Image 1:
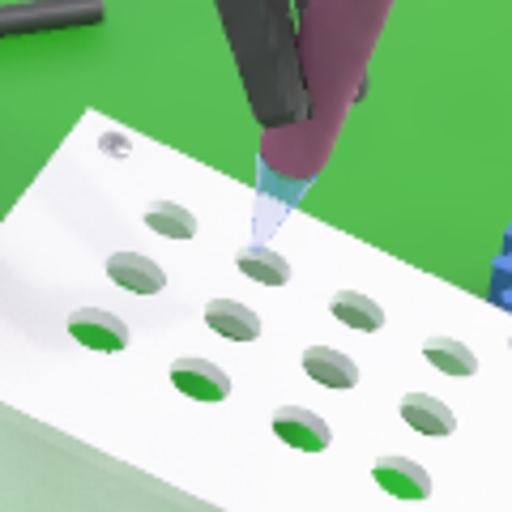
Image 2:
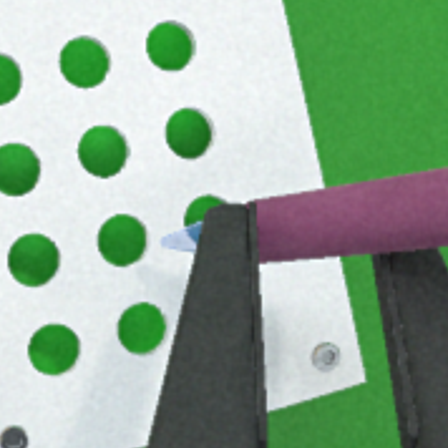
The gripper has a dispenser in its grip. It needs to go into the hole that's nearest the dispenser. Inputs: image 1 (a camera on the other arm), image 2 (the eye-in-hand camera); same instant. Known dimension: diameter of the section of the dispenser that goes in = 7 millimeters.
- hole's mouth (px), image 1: (233, 320)
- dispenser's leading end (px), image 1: (255, 249)
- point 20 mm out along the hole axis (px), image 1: (292, 185)
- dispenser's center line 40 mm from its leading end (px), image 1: (344, 18)
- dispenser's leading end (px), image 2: (164, 242)
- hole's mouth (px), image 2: (123, 240)
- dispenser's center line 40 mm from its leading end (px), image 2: (389, 214)
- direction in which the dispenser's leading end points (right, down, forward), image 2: [-0.58, 0.21, 0.79]
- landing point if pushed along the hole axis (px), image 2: (143, 241)
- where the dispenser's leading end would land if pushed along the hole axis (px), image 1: (220, 329)
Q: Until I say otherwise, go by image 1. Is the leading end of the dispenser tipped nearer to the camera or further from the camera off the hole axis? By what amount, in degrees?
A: further, 20°
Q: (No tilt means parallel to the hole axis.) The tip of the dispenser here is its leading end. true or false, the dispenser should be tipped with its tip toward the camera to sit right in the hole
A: true
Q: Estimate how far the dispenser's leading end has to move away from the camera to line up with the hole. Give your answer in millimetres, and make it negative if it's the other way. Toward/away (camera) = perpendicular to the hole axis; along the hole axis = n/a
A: 2.7
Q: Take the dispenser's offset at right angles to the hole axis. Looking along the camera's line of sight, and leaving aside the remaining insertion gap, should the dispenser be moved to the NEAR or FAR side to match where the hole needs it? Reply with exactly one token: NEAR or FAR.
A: FAR
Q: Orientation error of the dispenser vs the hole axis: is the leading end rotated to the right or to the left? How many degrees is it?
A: right, 1°
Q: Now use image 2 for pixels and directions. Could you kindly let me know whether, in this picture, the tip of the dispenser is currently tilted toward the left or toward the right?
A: The tip is tilted toward the left.
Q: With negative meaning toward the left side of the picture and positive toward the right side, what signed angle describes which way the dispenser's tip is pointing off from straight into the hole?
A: -20°
